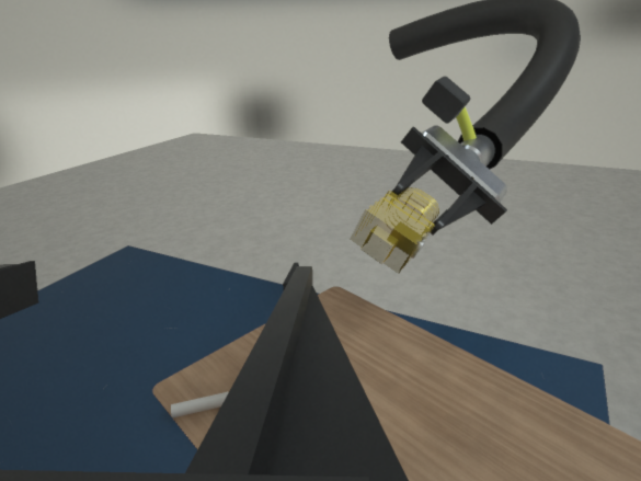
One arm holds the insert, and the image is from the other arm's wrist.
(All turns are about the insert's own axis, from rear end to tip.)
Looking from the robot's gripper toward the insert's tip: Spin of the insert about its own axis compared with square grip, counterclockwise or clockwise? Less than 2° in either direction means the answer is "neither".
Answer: Clockwise

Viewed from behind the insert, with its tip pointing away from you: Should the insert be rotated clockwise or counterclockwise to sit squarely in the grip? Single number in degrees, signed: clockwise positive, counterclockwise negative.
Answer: -11
